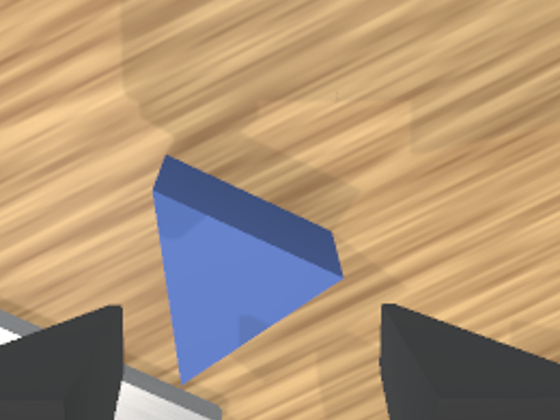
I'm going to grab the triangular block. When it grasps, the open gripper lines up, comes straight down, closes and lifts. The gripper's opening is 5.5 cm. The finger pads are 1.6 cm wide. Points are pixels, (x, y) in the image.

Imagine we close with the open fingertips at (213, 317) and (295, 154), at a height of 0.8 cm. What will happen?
A finger hits the triangular block on the way in.
